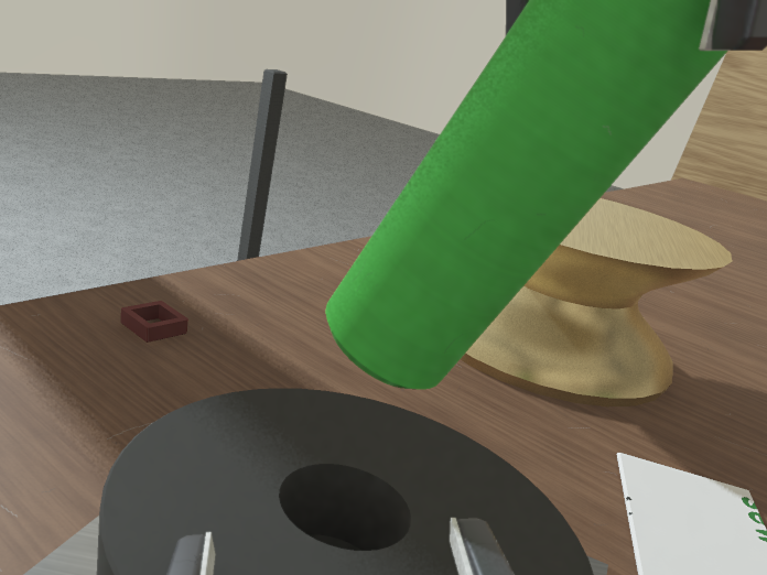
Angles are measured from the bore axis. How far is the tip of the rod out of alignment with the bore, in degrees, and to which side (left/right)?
20 degrees, left
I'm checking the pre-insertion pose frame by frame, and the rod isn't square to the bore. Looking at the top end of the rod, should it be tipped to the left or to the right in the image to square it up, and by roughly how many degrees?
To the left, about 20°
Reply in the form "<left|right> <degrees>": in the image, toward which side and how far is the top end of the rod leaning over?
right 20
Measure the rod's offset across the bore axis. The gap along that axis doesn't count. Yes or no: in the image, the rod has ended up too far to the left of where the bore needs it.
Yes
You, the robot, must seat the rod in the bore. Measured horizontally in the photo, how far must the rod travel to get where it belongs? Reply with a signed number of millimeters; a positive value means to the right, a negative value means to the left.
+1.3 mm
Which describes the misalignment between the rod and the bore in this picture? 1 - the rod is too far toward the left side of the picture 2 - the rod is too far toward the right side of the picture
1
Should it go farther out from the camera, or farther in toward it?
Farther in toward the camera, 3.8 mm.
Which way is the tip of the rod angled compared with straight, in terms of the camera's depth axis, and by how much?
Away from the camera, 5°
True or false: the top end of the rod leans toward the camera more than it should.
True
